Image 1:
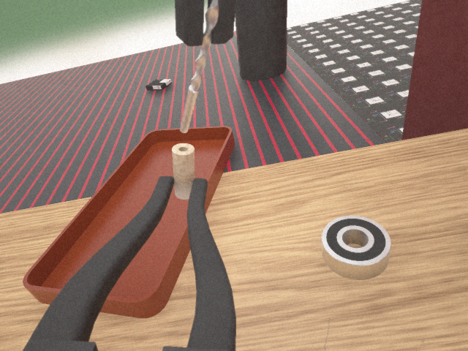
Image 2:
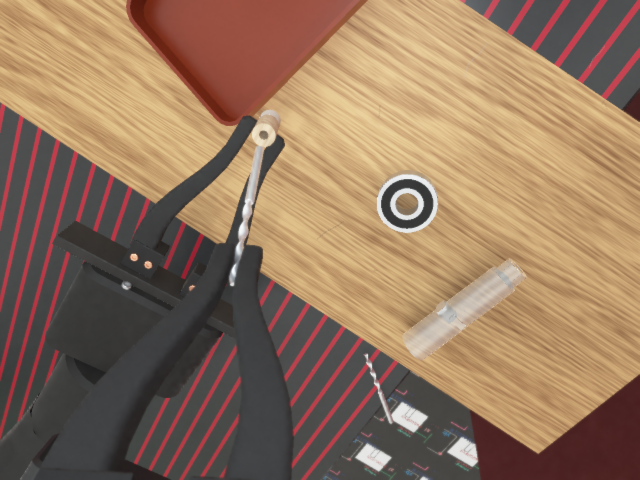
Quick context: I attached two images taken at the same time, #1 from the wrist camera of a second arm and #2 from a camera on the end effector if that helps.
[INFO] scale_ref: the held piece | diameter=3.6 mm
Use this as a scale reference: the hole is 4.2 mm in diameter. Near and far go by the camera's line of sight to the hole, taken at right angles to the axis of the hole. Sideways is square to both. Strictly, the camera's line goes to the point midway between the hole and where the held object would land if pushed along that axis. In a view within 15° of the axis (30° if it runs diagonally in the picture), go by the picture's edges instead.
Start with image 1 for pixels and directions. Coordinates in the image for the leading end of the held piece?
[183, 129]
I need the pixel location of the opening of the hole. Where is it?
[183, 148]
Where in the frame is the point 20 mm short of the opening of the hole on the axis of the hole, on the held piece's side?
[181, 109]
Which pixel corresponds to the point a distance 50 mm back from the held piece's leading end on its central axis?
[205, 41]
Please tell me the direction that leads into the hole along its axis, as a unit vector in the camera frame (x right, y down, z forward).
[-0.06, 0.80, 0.60]
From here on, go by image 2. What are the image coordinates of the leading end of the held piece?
[259, 148]
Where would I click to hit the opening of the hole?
[263, 135]
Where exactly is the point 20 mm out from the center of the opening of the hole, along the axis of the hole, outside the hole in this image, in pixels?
[257, 148]
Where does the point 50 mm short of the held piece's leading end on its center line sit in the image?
[239, 250]
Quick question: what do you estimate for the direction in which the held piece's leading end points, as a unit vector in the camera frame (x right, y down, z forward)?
[0.07, -0.85, 0.52]
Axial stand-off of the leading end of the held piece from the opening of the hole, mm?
11 mm
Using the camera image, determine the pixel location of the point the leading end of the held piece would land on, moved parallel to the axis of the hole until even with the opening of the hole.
[263, 140]
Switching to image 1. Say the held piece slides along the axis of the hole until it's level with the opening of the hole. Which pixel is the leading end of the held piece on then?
[184, 151]
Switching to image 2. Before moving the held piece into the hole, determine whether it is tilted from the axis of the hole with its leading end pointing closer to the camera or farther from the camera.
Closer
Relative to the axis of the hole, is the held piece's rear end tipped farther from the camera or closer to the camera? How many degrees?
Farther, 29°
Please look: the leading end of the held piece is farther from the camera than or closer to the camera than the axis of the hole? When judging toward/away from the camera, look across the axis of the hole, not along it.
Farther
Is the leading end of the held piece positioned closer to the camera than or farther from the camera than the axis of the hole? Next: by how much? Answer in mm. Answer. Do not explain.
Farther, 2 mm
